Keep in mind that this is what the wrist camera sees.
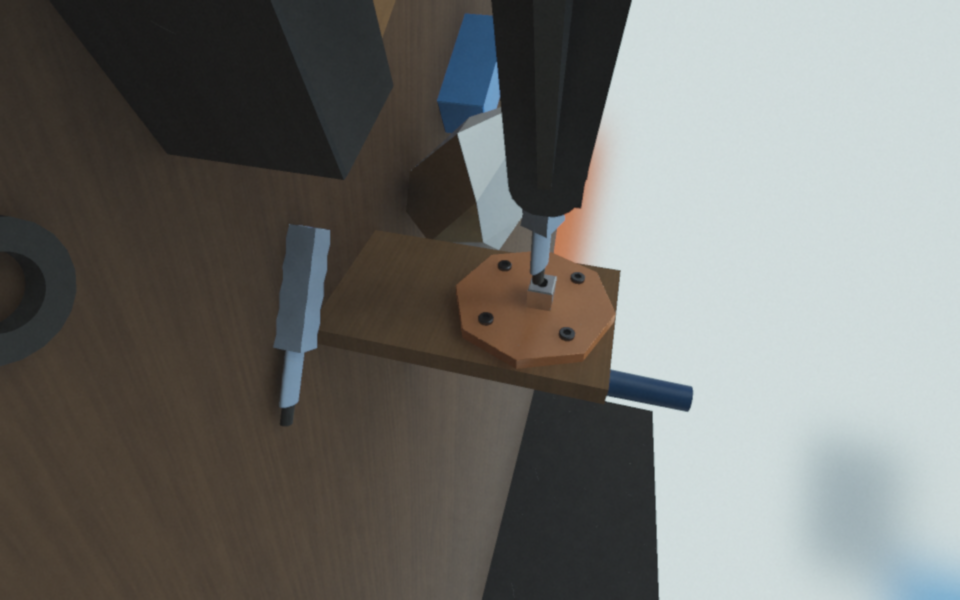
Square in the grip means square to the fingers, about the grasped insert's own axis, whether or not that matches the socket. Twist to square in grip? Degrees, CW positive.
-24°
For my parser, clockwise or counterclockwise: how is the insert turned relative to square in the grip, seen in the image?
clockwise
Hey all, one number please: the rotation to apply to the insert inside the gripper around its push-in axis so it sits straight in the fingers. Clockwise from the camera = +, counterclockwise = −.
-24°
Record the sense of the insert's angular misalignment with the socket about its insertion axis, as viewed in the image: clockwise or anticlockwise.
clockwise
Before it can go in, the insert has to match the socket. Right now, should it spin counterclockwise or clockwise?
counterclockwise
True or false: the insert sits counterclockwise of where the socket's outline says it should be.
False.
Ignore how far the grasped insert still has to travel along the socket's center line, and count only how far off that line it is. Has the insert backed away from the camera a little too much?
No
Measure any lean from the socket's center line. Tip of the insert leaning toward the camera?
No
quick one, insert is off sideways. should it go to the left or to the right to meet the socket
to the right
